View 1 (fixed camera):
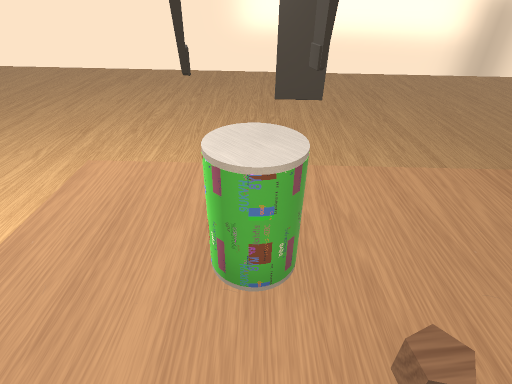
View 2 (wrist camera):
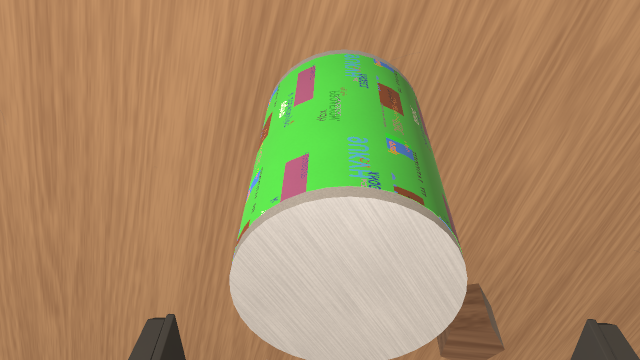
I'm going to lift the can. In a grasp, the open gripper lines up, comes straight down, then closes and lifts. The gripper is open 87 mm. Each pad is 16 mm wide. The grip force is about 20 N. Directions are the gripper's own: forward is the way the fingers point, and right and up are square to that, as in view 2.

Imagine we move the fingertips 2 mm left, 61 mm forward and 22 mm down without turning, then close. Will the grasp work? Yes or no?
Yes
